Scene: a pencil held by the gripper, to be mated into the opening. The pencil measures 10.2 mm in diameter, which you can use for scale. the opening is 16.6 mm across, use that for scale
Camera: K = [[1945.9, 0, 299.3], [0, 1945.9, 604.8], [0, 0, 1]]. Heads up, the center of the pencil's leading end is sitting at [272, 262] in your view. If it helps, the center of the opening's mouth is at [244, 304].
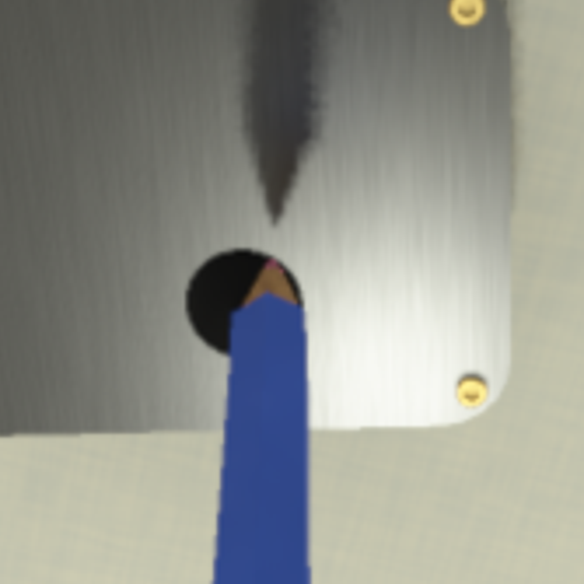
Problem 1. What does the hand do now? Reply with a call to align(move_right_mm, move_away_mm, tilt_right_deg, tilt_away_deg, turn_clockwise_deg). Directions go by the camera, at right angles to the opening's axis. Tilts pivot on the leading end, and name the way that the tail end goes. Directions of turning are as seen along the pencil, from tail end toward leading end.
align(-2.7, 9.6, -3, 2, 0)
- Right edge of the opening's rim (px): [302, 316]
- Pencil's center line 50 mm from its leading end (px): [267, 425]
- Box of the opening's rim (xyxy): [184, 248, 303, 359]
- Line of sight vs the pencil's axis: 21°
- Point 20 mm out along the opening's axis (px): [231, 366]
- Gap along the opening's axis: 6.1 mm
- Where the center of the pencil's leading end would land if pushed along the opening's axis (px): [276, 245]
